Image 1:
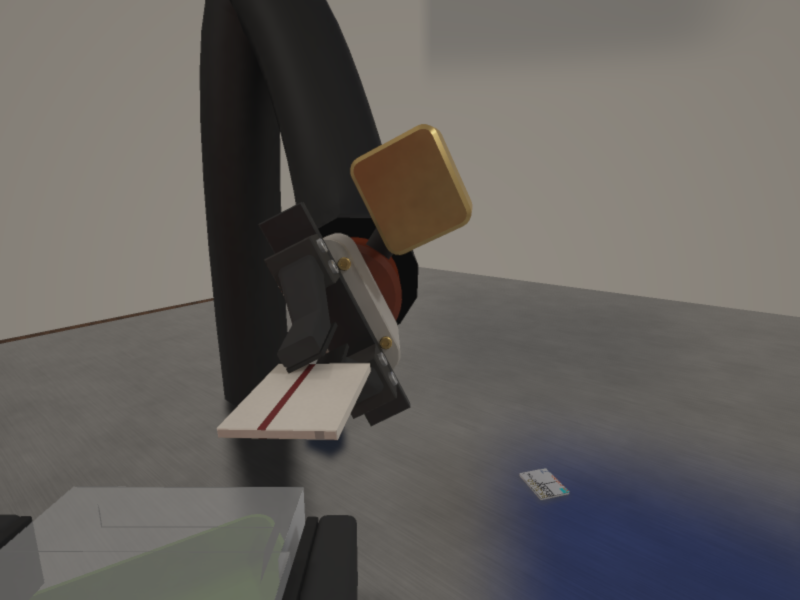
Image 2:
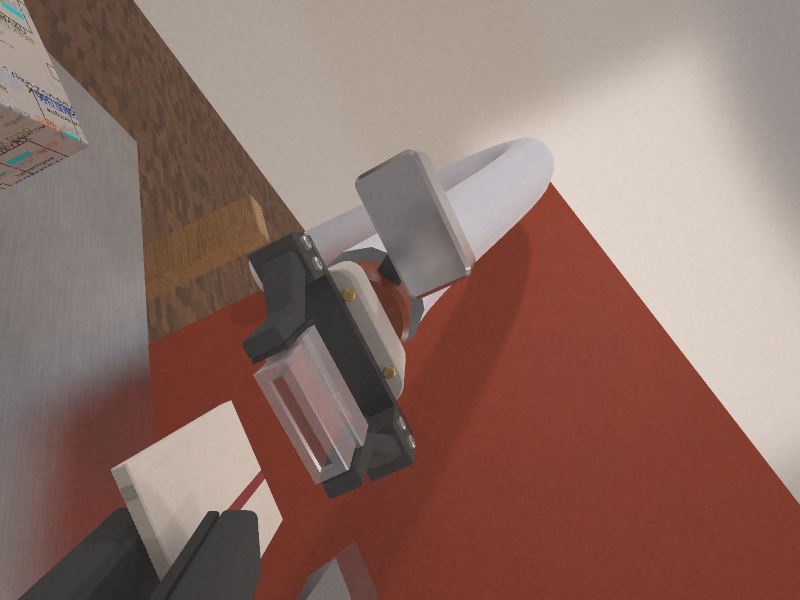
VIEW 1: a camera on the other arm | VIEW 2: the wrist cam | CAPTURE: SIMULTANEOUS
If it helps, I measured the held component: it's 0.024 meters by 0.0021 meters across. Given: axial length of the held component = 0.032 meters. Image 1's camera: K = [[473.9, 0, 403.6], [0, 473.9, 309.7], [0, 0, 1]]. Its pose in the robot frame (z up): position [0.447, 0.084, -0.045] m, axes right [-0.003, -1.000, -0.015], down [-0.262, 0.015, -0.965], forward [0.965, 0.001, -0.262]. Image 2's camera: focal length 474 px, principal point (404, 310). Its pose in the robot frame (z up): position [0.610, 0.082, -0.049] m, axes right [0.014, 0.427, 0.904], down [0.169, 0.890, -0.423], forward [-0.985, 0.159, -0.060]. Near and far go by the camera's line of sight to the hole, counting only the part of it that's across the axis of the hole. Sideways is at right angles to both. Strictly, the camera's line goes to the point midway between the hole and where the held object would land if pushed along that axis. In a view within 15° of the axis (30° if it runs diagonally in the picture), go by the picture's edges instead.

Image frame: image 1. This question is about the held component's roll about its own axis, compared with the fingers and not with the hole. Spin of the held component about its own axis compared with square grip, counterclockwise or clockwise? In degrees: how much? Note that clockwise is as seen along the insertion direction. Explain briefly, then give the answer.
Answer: Across its leading end, its midline runs from (217, 433) to (336, 435)
Square in the fingers, that would run from (225, 454) to (329, 412)
So it's rolled about 23° counterclockwise
=> counterclockwise, 23°
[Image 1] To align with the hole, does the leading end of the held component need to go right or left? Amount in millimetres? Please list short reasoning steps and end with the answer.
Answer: Leading end at (275, 434), hole at (193, 514)
Gap along the axis ≈ 25.2 mm
Pushed straight in, it lands at (228, 520)
Its miss has a component of 33.3 px right
Scale that way ≈ 7.28 px/mm
Offset = 33.3 / 7.28 = 4.6 mm
=> left, 4.6 mm
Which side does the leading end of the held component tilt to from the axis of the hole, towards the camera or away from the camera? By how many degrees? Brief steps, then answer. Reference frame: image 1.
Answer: Leading end at (275, 434)
30 mm back along its center line: (321, 370)
If it were straight, that would be at (306, 377)
The difference has a component of 14.4 px towards the camera
At about 3.75 px/mm, that's 14.4 / 3.75 = 3.8 mm
Its tail end leans asin(3.8 / 30) = 7° that way, so its leading end points away from the camera
=> away, 7°
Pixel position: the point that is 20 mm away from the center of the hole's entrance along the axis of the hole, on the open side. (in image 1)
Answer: (241, 443)
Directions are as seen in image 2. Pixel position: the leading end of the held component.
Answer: (252, 461)
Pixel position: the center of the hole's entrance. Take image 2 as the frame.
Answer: (301, 424)
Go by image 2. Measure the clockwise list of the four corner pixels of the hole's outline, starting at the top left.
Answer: (271, 381), (281, 376), (330, 464), (320, 469)
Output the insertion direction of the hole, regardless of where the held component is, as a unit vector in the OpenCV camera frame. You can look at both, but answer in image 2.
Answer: [0.02, -0.19, 0.98]
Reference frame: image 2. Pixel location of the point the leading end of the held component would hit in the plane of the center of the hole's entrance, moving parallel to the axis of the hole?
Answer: (288, 408)
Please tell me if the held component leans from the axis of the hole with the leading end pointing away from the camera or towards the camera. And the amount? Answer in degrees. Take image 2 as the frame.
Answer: away, 7°
